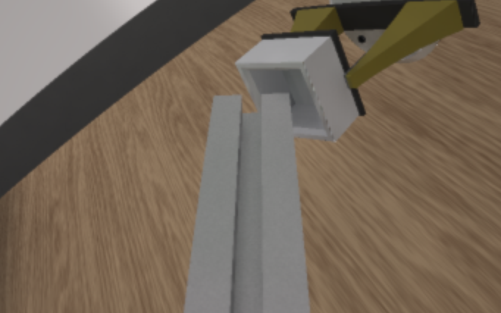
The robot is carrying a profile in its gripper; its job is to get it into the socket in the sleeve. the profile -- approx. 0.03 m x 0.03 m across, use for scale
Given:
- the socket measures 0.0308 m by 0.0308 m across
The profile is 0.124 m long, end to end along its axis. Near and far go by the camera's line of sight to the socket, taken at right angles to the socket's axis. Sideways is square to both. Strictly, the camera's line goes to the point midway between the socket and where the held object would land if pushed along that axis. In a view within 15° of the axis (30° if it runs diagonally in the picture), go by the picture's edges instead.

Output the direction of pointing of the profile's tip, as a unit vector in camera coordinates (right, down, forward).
[-0.01, -0.62, 0.79]
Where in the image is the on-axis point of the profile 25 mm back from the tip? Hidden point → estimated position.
x=252, y=161
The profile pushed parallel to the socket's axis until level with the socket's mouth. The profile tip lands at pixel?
x=284, y=96
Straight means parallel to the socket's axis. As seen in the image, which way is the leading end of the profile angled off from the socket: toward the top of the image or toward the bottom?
top
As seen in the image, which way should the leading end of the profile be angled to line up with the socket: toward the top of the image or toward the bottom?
bottom
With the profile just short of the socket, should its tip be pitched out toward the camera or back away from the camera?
Out toward the camera
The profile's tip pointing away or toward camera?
away
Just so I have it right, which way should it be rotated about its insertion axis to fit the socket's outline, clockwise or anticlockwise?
Anticlockwise
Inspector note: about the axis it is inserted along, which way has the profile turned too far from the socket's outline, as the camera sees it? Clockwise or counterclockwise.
clockwise
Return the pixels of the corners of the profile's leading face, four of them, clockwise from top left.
x=213, y=95, x=289, y=93, x=289, y=155, x=219, y=158
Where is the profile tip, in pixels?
x=253, y=126
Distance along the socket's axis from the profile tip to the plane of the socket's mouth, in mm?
22.3 mm
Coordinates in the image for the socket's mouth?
x=283, y=101
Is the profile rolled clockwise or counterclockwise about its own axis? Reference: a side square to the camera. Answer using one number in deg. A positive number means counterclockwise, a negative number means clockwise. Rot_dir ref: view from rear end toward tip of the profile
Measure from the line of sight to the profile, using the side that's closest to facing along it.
3.5
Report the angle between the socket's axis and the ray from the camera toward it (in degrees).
53.7
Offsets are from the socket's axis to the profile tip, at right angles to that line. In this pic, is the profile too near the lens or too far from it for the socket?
Too near
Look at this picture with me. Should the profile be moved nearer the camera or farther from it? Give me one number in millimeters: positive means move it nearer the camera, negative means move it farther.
-3.0 mm
